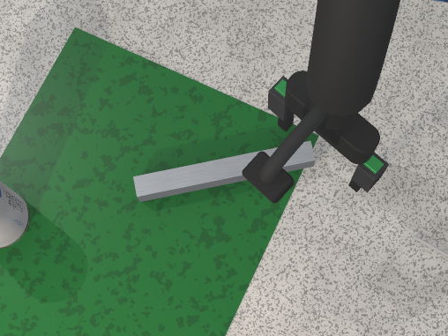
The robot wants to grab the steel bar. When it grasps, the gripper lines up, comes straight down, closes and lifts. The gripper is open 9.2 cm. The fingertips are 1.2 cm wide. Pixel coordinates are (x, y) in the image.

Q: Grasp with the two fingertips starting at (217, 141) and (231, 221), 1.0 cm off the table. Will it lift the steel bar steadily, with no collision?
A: Yes
